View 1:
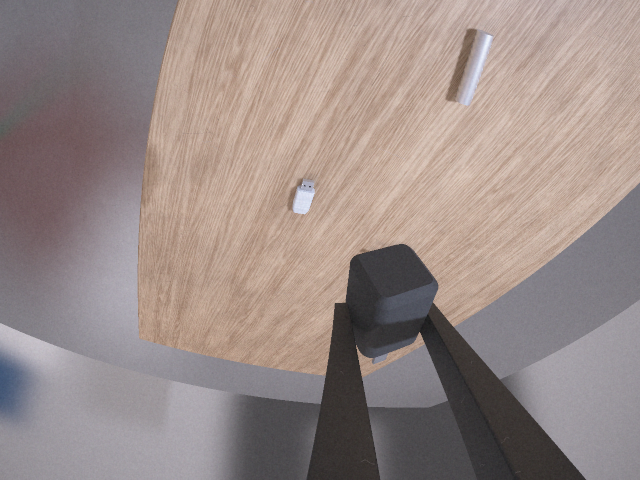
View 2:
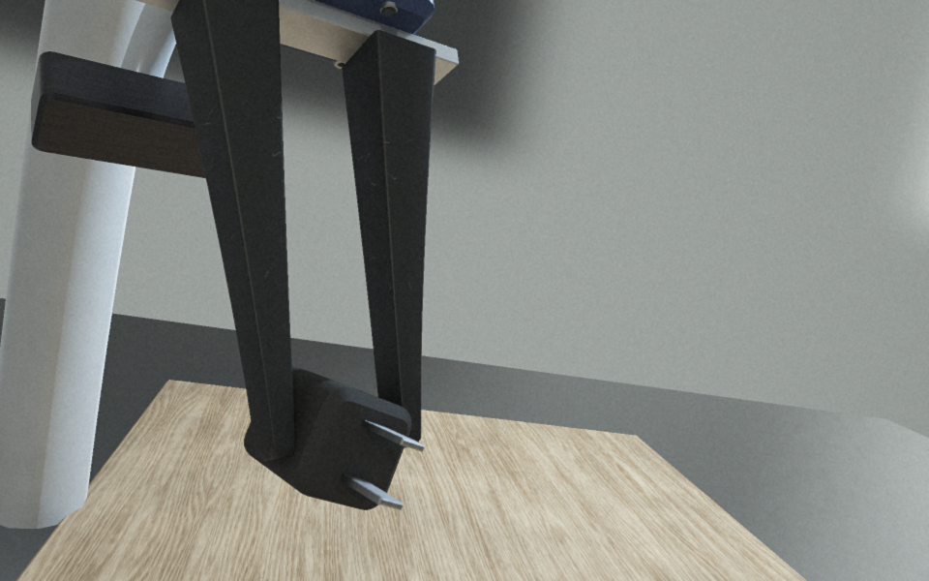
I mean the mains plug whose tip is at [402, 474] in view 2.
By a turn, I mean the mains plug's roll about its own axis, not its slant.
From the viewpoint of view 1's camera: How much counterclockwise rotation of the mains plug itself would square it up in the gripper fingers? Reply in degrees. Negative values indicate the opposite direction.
-19
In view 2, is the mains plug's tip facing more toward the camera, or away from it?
Toward
